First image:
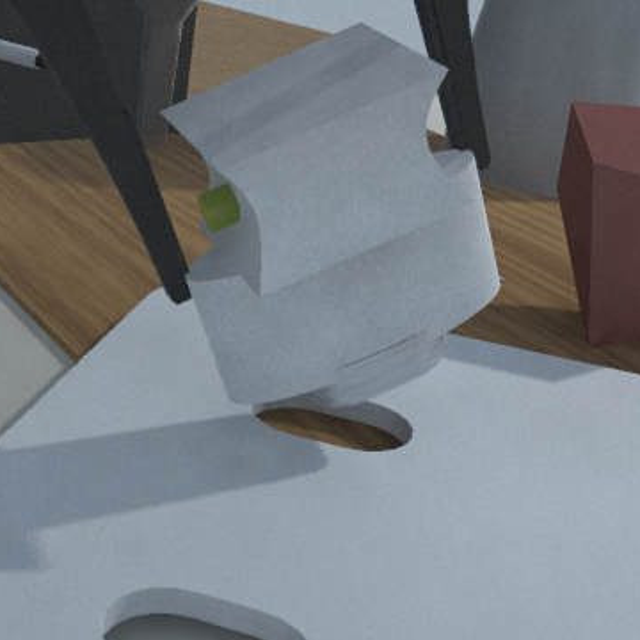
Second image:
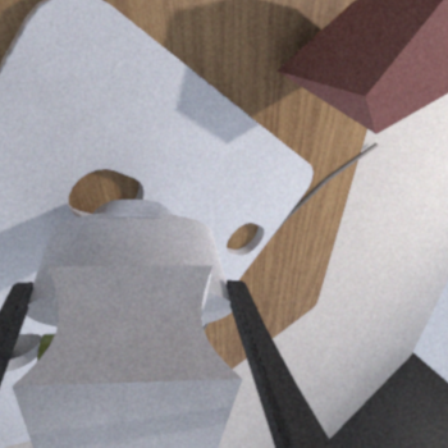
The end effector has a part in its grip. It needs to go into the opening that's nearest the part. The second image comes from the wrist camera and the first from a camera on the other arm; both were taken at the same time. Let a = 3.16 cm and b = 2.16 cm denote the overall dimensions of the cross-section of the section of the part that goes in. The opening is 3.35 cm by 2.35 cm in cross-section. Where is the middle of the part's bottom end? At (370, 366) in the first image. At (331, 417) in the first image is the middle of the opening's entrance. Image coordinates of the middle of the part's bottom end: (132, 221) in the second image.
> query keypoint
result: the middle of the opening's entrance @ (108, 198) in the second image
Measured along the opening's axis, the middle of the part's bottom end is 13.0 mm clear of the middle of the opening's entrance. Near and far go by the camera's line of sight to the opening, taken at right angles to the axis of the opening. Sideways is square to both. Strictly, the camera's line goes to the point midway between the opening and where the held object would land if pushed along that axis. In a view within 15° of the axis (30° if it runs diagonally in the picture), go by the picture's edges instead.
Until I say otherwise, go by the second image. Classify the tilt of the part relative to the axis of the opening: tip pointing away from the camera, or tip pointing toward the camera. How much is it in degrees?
Away, 10°

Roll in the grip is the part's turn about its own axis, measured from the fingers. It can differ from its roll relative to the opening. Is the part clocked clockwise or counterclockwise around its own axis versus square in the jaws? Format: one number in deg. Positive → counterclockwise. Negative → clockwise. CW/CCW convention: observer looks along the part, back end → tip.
0

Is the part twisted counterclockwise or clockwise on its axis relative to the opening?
Counterclockwise

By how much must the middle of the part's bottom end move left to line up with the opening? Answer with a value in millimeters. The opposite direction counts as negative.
3.1

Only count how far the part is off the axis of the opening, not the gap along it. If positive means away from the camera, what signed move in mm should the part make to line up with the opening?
-4.7 mm

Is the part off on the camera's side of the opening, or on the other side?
the other side
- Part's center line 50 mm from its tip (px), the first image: (308, 143)
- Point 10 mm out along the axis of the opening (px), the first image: (339, 374)
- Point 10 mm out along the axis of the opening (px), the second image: (118, 213)
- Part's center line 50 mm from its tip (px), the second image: (130, 370)
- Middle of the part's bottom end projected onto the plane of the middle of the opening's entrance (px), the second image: (119, 201)
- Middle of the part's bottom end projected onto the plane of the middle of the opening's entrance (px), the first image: (358, 423)
